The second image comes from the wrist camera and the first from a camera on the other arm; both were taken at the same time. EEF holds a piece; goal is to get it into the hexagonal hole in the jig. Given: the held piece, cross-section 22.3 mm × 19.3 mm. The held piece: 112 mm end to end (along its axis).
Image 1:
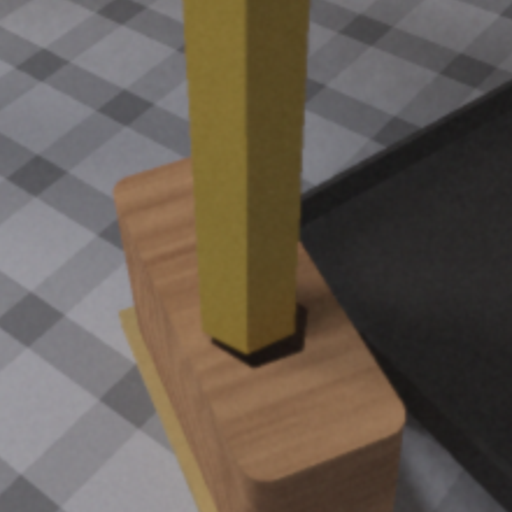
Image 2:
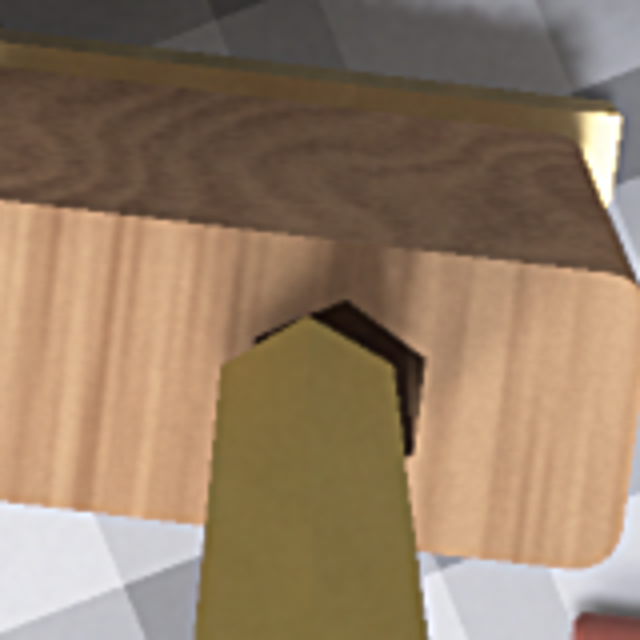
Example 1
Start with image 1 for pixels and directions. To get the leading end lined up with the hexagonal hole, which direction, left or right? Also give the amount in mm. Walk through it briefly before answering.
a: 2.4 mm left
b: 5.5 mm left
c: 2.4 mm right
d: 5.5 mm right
Leading end at [248, 311], hexagonal hole at [260, 325]
Gap along the axis ≈ 2.4 mm
Pushed straight in, it lands at [248, 317]
Its miss has a component of 11.1 px left
Scale that way ≈ 4.68 px/mm
Offset = 11.1 / 4.68 = 2.4 mm
Answer: c
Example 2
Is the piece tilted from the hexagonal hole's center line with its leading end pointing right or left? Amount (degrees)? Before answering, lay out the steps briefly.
Leading end at [248, 311]
50 mm back along its center line: [247, 135]
If it were straight, that would be at [237, 134]
The difference has a component of 10.1 px right
At about 5.64 px/mm, that's 10.1 / 5.64 = 1.8 mm
Its rear end leans asin(1.8 / 50) = 2° that way, so its leading end points left
Answer: Left, 2°
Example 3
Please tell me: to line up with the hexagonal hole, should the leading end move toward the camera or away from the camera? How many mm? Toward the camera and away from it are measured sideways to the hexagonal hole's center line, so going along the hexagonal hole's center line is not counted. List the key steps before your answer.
Image 1: leading end at [248, 311], hexagonal hole at [260, 325]
Image 2: leading end at [306, 414], hexagonal hole at [334, 396]
Let g be the gap along the axis, d the offset away from image 1's camera, and s the offset to the right in image 1
s ≈ -2.4 mm
In image 1 it looks 3.3 mm out along the axis: 0.61 g + 0.79 d + 0.01 s = 3.3
In image 2 it looks 1.9 mm out along the axis: 0.41 g - 0.41 d - 0.81 s = 1.9
Solving: g = 2.3 mm, d = 2.4 mm
Answer: Toward, 2.4 mm
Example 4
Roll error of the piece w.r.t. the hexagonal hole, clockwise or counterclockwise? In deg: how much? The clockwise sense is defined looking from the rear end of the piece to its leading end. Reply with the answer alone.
Counterclockwise, 6°
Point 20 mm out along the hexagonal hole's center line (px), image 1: [256, 263]
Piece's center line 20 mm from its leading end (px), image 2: [307, 498]
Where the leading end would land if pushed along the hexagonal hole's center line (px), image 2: [306, 405]
